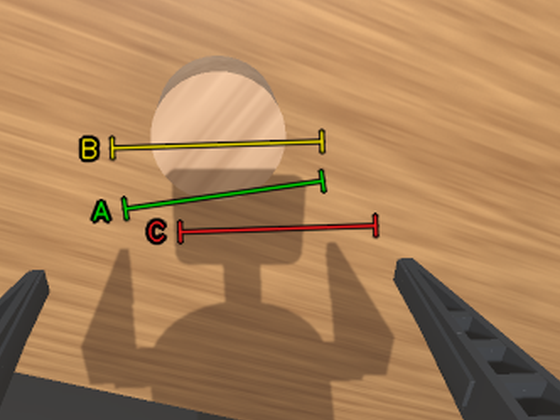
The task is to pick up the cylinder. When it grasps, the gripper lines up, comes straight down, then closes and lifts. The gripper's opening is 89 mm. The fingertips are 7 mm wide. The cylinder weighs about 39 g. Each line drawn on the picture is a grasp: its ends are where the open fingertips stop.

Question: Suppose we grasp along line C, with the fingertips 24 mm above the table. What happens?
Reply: The fingers miss it, and close on air.
